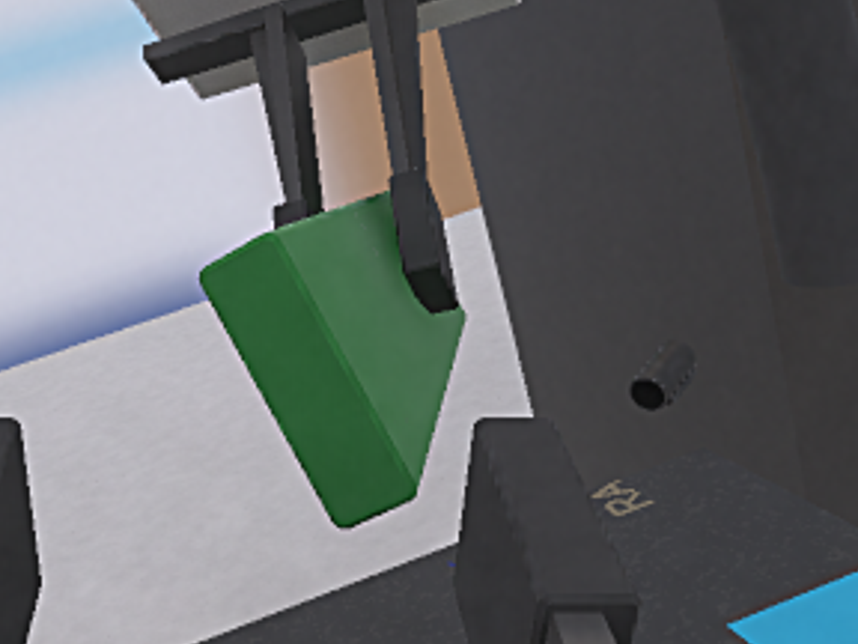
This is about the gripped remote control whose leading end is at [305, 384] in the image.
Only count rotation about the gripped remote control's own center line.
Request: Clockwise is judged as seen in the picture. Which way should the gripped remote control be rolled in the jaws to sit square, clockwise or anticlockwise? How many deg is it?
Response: clockwise, 15.1°
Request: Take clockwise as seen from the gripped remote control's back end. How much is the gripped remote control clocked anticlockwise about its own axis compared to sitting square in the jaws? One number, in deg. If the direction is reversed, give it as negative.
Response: -15.1
